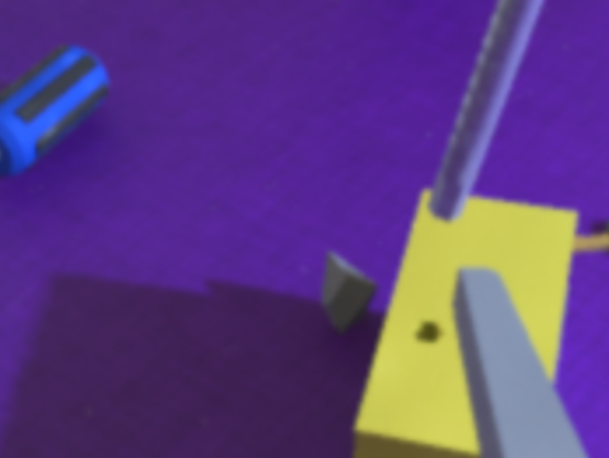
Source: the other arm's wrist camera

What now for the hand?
Tilt the held hex driver's back end 11° left and 5° towards the camera, pivoting on its tip. Shift the held hex driver 0.6 mm left and 0.5 mm away from the camera. Then slide it straight in.
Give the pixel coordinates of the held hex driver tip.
x=443, y=212
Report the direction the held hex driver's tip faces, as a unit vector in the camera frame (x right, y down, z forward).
[-0.16, 0.70, 0.70]
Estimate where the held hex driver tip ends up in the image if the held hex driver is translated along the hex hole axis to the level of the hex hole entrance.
x=430, y=333
